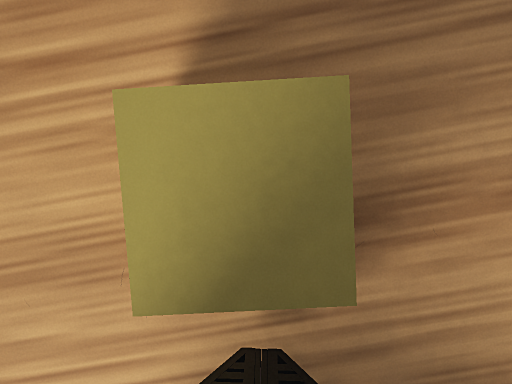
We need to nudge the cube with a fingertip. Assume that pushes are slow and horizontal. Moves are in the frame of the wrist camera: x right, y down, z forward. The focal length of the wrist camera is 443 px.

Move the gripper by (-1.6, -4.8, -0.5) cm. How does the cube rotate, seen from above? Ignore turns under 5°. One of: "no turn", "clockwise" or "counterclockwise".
clockwise

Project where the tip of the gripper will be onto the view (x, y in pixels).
(216, 223)
